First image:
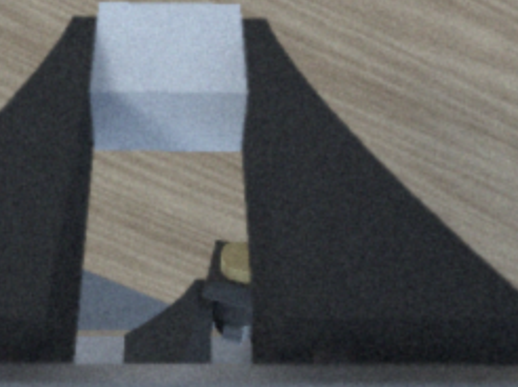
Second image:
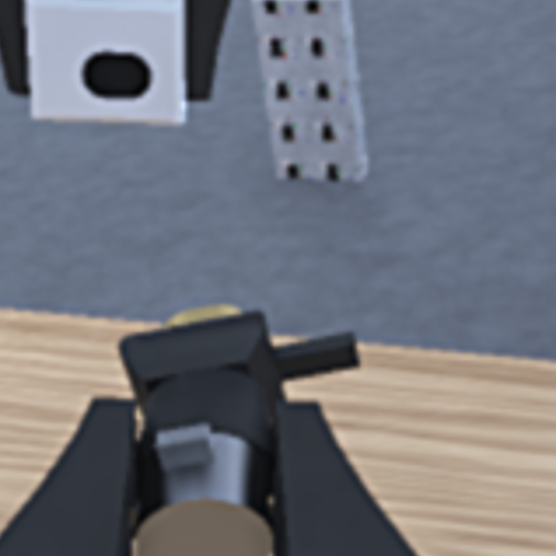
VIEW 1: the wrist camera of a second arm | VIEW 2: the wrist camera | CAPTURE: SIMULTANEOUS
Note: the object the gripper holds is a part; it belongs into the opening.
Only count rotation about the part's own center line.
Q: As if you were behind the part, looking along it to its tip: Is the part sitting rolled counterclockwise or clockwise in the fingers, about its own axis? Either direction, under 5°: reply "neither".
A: Counterclockwise

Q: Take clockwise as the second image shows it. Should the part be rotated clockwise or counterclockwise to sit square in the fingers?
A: Clockwise

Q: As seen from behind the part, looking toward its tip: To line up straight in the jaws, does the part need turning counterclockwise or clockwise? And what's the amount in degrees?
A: 14° clockwise
